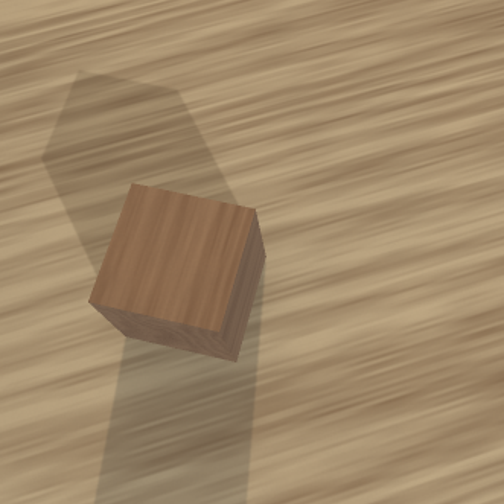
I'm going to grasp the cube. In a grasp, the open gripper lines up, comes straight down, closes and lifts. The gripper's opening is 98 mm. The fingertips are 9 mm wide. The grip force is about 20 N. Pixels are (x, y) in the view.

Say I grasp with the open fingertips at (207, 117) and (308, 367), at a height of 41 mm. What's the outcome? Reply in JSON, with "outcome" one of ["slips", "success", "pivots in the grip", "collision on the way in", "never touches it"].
{"outcome": "slips"}
